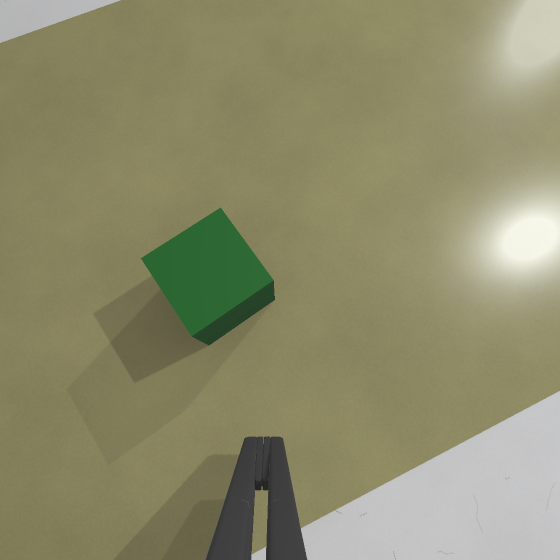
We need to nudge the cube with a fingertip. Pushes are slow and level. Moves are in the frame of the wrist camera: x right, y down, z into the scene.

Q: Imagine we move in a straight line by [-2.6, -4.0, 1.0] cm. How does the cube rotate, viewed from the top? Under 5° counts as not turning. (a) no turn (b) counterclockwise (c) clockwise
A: c
